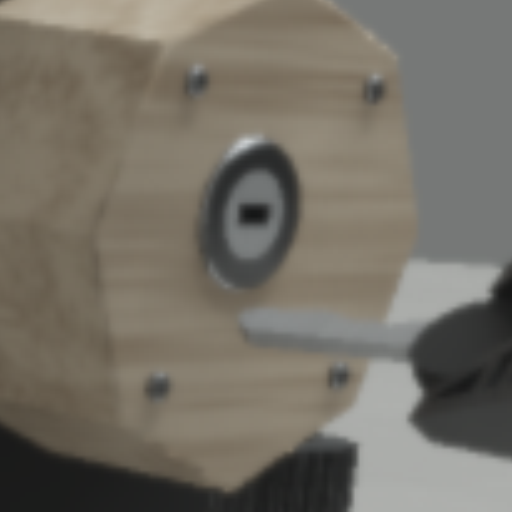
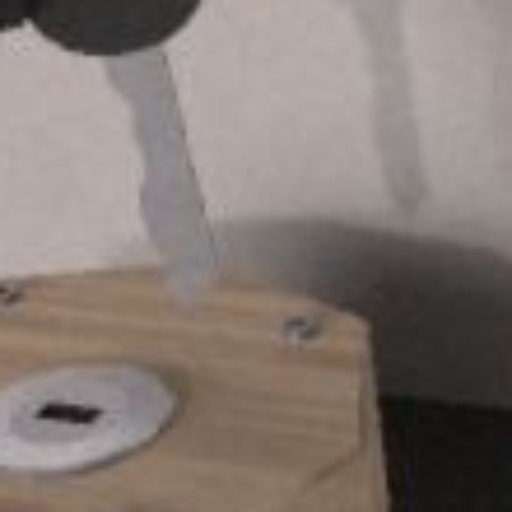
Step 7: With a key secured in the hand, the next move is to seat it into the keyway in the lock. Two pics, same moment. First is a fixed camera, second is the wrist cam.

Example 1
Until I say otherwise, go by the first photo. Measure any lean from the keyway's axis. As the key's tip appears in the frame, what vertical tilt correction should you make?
Tip tilted up
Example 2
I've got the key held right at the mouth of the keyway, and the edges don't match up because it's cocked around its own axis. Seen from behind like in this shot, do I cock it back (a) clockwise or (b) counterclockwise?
a
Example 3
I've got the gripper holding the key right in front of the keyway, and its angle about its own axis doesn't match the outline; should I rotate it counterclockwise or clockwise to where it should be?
Rotate it 29° clockwise.
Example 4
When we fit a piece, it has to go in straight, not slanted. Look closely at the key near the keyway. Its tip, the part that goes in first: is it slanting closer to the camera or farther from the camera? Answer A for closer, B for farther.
A
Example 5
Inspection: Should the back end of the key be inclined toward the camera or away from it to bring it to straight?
The back end should be inclined 3° toward the camera.
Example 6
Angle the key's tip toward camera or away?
away
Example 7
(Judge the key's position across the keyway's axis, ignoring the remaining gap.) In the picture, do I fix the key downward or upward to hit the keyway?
Fix it upward in the picture.
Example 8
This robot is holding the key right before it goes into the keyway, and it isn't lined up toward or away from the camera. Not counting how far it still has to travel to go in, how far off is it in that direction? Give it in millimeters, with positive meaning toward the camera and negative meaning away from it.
+6.4 mm
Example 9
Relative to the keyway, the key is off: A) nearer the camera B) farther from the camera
A
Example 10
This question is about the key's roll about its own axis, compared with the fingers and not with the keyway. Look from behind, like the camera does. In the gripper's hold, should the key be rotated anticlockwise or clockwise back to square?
It should be rotated anticlockwise by 14 degrees.
